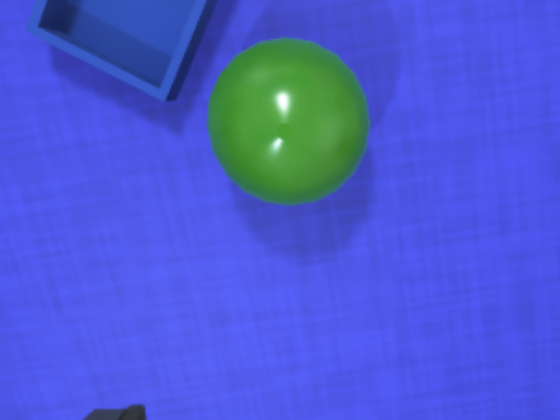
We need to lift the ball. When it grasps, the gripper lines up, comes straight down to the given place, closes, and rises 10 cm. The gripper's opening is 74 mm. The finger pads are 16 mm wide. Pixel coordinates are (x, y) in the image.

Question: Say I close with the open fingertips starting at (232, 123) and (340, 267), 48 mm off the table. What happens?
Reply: A finger hits the ball on the way in.
